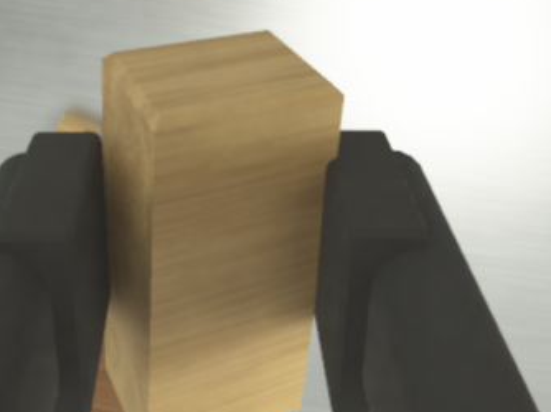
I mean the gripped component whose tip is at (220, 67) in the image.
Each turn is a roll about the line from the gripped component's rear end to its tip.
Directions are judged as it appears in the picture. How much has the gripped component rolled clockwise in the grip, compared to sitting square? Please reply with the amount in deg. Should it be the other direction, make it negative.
-24.3

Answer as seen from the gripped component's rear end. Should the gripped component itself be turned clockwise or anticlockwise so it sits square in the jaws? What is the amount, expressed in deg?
anticlockwise, 24.3°

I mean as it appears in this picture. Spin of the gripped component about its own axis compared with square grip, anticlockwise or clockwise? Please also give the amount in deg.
anticlockwise, 24.3°
